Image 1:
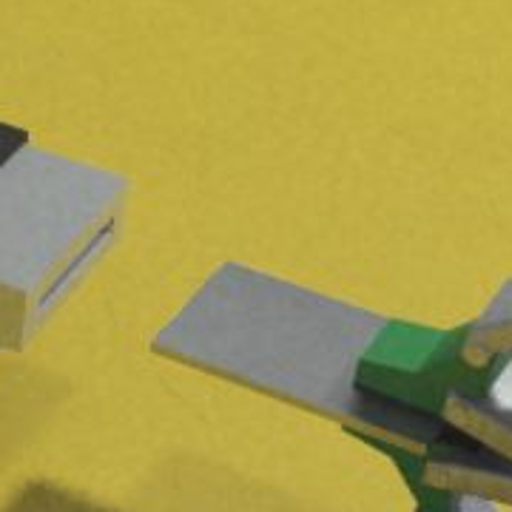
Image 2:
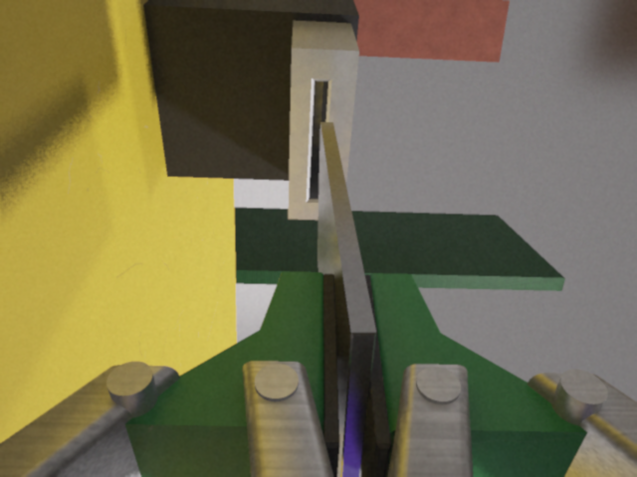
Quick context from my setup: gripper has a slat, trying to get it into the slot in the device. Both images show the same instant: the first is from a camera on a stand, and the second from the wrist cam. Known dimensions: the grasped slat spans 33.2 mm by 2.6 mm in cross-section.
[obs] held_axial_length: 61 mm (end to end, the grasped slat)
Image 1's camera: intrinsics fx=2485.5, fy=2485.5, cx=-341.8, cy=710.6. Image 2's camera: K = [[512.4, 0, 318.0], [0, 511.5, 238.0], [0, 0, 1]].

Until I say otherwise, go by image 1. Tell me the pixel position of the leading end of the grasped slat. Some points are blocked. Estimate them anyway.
(188, 304)

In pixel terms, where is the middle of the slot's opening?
(76, 265)

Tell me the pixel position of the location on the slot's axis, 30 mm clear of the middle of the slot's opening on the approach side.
(205, 309)

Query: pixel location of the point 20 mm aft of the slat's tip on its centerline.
(274, 336)

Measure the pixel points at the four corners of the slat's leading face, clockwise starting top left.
(225, 259), (224, 269), (149, 351), (150, 341)

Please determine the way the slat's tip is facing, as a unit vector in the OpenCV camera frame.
[-0.81, -0.40, 0.43]

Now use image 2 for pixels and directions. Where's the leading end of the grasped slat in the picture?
(324, 194)

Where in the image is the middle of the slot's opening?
(318, 145)

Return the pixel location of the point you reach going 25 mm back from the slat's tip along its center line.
(332, 260)

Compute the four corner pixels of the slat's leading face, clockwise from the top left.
(320, 122), (333, 122), (328, 256), (317, 256)

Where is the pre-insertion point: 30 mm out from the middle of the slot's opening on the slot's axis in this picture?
(321, 207)

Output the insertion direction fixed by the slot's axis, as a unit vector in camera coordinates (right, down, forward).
[-0.03, -0.59, 0.81]

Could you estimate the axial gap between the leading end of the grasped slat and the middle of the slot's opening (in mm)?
26.5

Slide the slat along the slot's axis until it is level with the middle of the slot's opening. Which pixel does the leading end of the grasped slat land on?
(321, 141)

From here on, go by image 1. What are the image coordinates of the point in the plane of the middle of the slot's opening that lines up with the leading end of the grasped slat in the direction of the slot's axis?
(74, 265)

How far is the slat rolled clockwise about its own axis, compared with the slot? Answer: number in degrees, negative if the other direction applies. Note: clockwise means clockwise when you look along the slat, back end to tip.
-2

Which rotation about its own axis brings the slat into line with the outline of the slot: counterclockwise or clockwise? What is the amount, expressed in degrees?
2° clockwise

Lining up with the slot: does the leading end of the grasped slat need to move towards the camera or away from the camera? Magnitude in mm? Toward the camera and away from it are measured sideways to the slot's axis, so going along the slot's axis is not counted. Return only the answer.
1.4 mm away

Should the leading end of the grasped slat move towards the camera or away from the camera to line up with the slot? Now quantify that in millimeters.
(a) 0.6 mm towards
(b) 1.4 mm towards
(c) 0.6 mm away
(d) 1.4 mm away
d

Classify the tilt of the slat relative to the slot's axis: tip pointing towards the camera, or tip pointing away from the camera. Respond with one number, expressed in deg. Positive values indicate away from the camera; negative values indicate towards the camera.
3
